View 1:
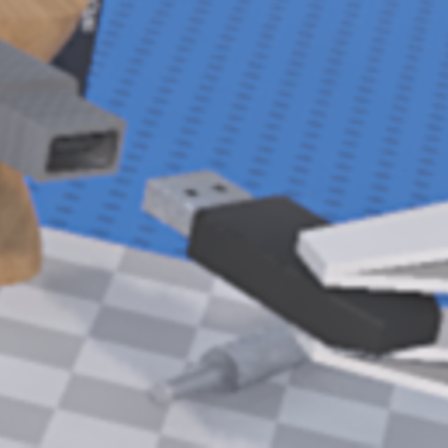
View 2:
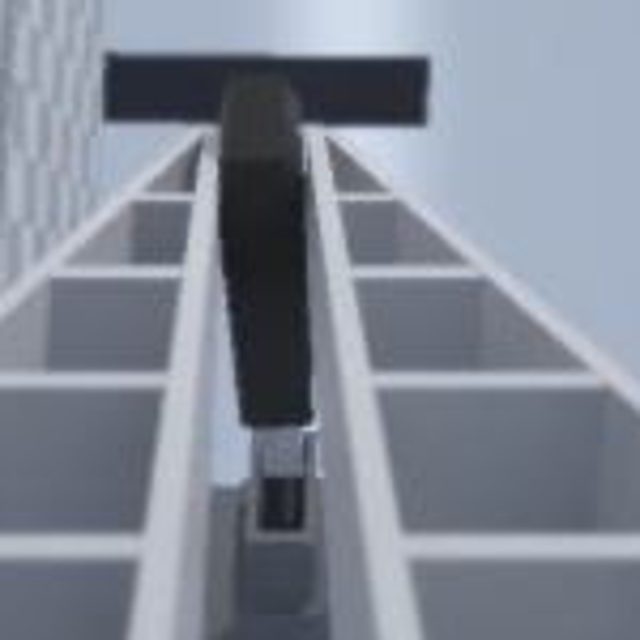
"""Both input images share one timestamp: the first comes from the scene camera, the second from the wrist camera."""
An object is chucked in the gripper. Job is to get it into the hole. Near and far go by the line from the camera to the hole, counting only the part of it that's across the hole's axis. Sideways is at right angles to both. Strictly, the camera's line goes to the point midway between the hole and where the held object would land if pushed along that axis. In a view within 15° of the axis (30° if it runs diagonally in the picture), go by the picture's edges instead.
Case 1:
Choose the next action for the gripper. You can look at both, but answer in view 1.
Swing the object's tail end 2° toward the top of the picture, pivoting on its leading end. Roll it 3° clockwise, as seen from its tail end. Shift the object 2 mm toward the bottom of the picture and 3 mm nearer to the camera. Then push it straight in.
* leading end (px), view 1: [175, 188]
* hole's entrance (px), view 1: [82, 151]
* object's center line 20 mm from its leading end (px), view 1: [272, 248]
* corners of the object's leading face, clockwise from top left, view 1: [146, 179], [210, 168], [204, 198], [140, 208]
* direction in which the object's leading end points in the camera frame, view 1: [-0.53, -0.30, 0.79]
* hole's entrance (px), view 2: [282, 484]
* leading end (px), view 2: [282, 431]
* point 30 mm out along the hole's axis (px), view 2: [280, 322]
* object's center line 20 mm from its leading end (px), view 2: [272, 312]
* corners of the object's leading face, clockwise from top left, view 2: [261, 388], [301, 387], [304, 476], [262, 478]
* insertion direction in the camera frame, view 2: [0.02, 0.71, 0.70]
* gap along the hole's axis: 16 mm
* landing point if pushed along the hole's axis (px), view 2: [283, 510]
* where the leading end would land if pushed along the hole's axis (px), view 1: [101, 148]
